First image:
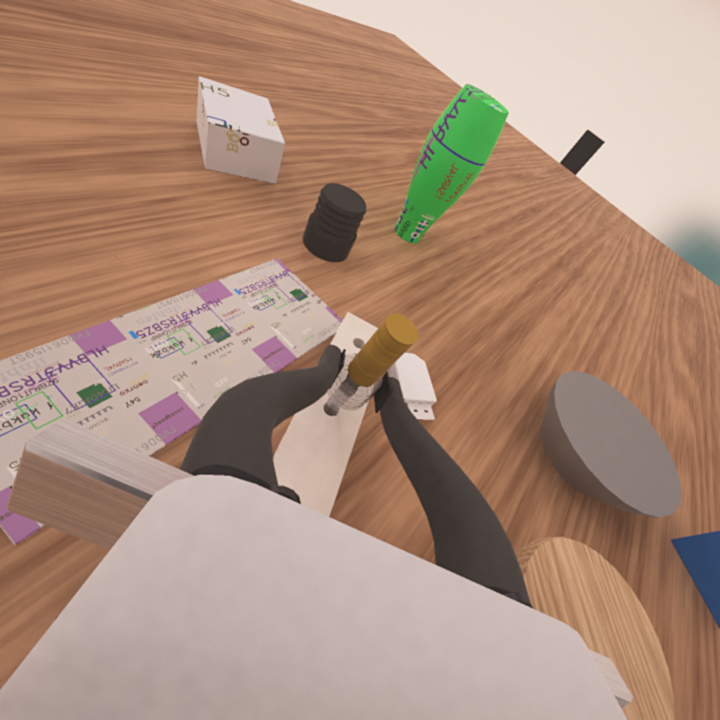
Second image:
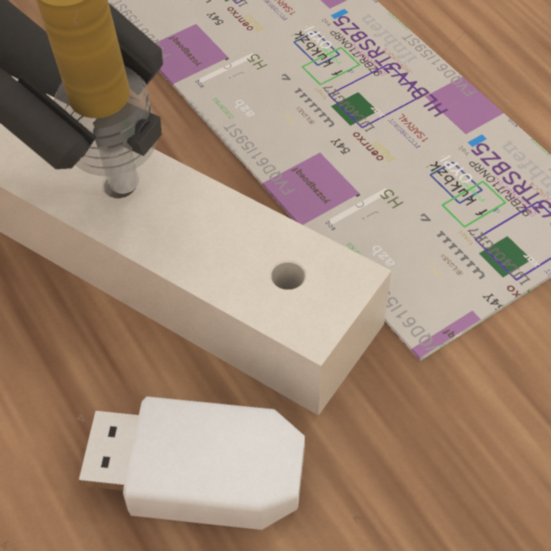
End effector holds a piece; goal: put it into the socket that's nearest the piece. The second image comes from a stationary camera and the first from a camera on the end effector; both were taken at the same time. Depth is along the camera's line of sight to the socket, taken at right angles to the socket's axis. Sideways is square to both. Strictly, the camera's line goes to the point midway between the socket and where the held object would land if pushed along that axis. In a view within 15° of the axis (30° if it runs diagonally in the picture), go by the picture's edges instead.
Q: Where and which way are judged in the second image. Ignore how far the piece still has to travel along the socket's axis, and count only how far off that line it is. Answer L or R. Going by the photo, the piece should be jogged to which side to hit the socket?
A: L
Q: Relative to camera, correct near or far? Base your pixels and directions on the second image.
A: Far
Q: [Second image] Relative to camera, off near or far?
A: Near
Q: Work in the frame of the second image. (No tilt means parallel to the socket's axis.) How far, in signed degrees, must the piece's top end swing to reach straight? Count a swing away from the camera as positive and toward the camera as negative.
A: +1.7°
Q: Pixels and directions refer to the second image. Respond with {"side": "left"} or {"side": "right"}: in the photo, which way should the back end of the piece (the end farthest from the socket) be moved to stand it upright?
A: {"side": "right"}
